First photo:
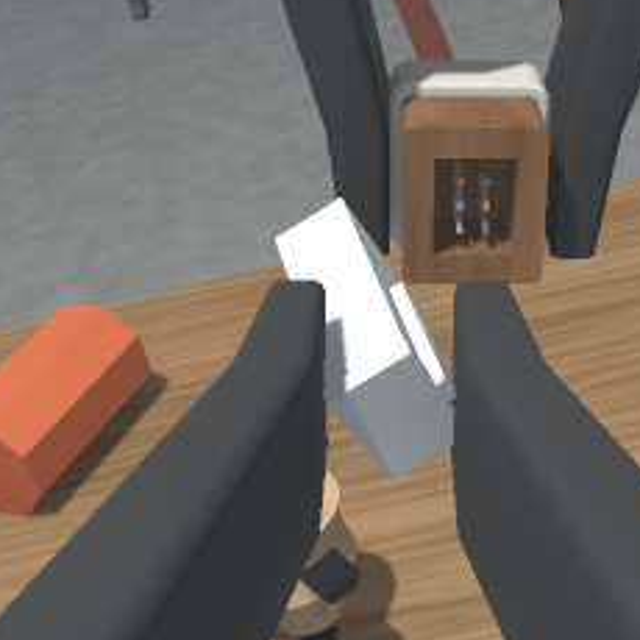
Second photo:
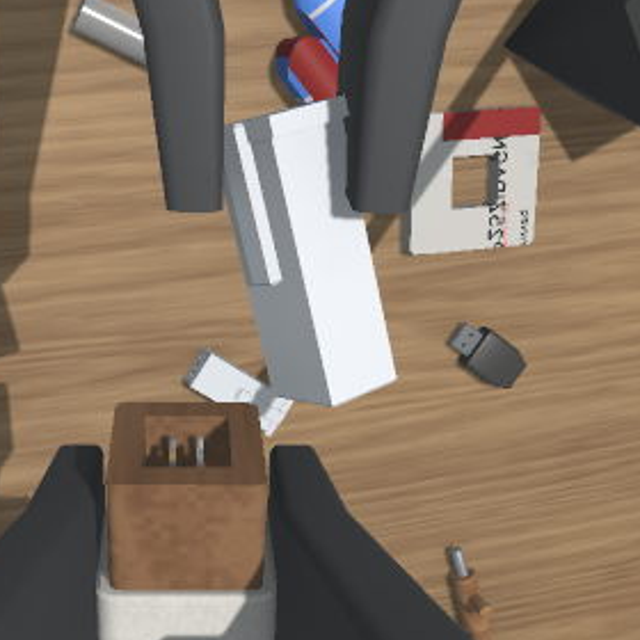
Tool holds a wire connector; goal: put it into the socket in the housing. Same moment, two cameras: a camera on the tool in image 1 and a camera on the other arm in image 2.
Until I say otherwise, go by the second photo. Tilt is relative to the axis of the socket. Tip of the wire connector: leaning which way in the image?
Right
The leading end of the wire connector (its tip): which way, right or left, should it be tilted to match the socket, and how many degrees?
Left, 15°
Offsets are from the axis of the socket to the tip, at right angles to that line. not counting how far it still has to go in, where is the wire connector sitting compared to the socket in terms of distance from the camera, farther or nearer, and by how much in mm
farther, 4.6 mm
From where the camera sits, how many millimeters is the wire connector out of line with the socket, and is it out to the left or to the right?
15.5 mm, to the right
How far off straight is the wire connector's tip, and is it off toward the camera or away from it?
10°, toward the camera
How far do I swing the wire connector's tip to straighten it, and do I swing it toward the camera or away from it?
10°, away from the camera
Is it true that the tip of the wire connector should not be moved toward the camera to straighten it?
Yes
